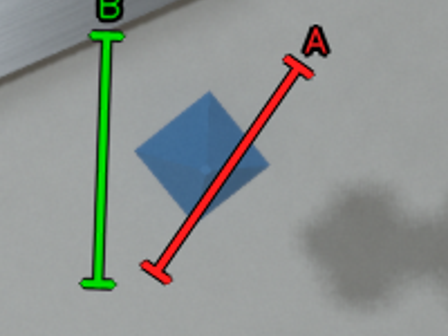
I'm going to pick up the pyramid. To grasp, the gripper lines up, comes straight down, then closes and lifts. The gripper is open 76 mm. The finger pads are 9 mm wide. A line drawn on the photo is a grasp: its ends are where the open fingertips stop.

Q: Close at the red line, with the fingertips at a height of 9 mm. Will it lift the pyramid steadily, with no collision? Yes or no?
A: No
